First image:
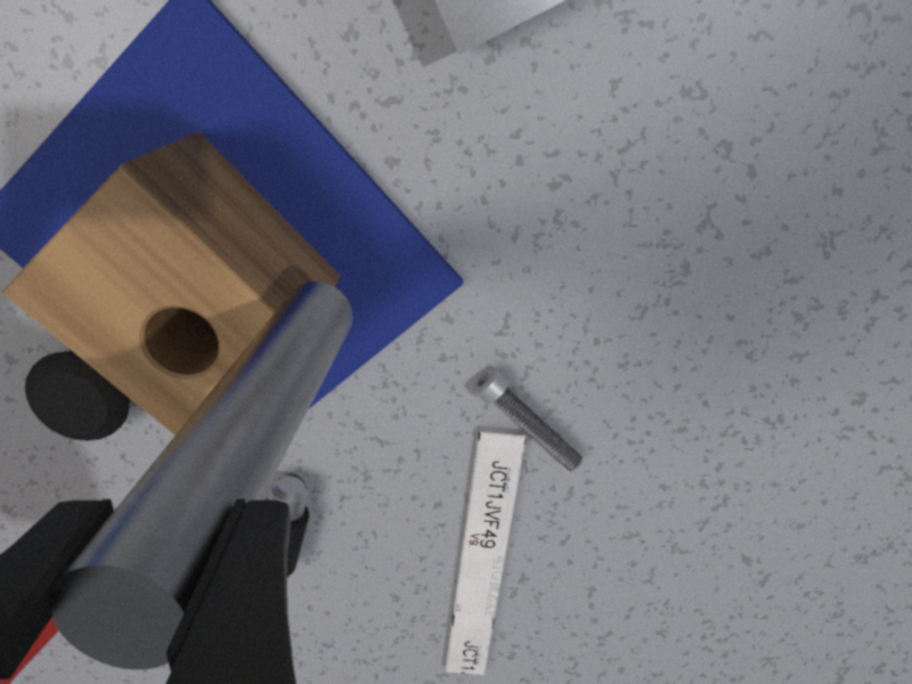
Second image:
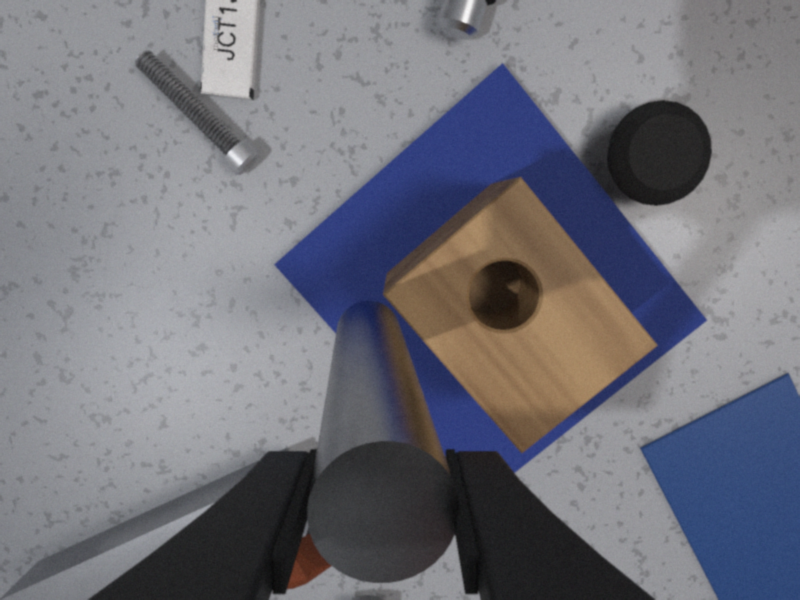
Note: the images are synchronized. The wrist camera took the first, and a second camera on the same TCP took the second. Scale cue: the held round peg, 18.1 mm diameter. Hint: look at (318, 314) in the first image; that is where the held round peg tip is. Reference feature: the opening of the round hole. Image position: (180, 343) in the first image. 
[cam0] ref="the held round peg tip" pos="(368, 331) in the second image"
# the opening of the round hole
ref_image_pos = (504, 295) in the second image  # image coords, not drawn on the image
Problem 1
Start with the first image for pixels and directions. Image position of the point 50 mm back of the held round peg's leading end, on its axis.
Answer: (255, 410)
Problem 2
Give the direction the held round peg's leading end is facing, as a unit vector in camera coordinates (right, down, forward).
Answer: [0.07, -0.42, 0.91]
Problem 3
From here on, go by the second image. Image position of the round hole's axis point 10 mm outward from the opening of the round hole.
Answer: (510, 301)
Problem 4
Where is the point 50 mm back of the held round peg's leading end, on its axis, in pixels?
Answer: (372, 382)
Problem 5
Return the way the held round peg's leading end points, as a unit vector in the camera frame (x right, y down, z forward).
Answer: [-0.07, -0.16, 0.99]
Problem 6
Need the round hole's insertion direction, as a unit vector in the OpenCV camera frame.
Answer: [0.00, -0.15, 0.99]
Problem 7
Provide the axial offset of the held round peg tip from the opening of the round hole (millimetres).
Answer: 3.0 mm
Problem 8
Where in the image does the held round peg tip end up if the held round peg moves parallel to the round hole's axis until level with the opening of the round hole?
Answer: (368, 329)
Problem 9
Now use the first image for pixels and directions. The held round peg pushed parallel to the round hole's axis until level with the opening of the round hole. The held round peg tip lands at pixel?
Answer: (320, 309)
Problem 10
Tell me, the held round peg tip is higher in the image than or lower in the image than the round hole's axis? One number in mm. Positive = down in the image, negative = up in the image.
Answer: -9.9
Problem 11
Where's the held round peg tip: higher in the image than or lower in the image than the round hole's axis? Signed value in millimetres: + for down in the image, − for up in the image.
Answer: -9.9
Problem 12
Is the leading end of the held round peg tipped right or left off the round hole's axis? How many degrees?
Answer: right, 4 degrees
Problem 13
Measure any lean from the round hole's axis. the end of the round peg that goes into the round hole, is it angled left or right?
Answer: right
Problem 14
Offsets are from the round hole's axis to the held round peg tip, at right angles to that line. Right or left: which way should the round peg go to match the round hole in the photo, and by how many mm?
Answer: Left, 39.2 mm
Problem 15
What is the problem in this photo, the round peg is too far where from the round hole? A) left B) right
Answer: B
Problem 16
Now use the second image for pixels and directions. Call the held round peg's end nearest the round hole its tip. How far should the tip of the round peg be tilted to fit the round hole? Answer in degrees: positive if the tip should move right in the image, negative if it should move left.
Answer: +4°
